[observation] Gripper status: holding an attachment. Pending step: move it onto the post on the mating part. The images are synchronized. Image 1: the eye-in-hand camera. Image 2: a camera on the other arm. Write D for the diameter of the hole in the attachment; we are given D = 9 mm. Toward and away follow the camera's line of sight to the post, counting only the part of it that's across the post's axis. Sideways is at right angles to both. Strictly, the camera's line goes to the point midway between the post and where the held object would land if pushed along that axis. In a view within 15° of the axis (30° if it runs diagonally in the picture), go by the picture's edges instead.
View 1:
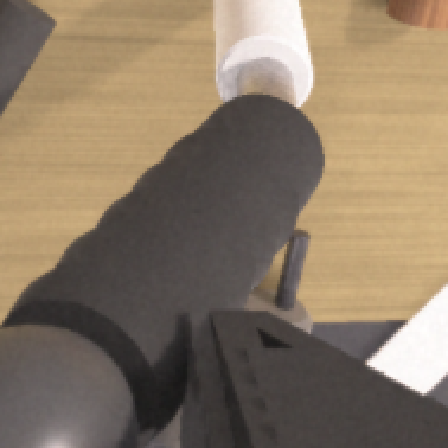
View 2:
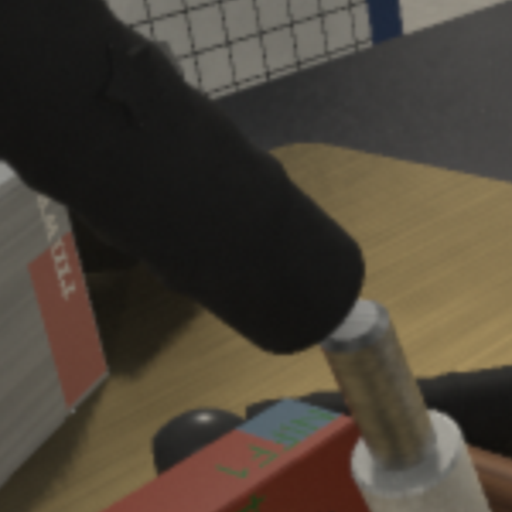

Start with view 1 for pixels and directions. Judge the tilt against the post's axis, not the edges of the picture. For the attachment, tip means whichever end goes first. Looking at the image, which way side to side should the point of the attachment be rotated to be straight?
Left

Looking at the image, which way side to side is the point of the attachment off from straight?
Right

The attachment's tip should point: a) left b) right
a

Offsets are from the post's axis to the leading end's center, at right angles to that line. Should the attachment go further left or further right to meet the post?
right

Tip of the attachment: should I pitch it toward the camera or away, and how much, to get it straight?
Toward, 9°

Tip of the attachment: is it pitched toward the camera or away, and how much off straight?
Away, 9°

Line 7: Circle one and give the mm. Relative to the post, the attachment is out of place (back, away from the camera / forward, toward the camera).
Forward, toward the camera, 3.3 mm

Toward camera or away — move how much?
3.3 mm away from the camera.

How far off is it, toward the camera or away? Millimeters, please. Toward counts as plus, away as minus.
+3.3 mm
